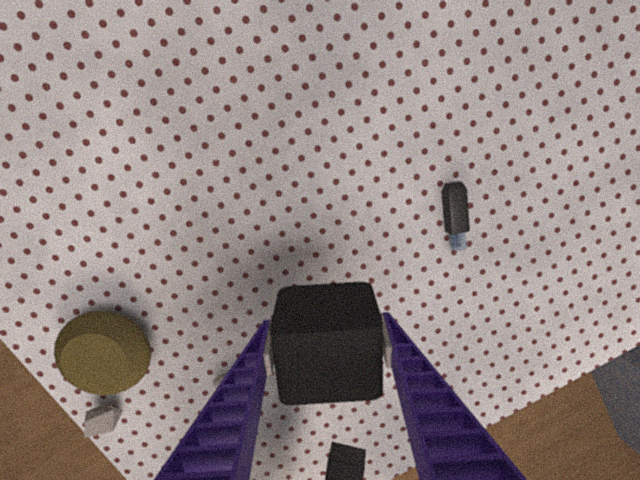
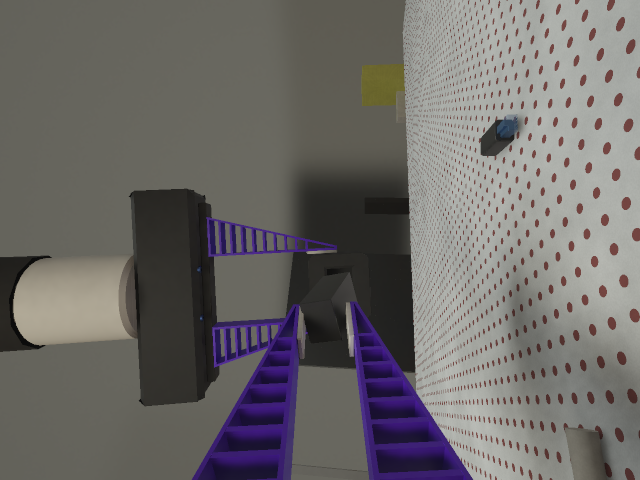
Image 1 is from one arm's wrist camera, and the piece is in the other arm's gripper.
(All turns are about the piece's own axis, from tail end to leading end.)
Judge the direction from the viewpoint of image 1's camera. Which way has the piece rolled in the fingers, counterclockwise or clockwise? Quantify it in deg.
Clockwise, 12°
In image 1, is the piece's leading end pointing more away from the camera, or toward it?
Toward
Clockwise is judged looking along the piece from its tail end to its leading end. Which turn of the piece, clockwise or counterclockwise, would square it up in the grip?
Clockwise
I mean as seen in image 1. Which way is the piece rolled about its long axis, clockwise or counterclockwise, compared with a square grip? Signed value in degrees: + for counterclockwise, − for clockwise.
-12
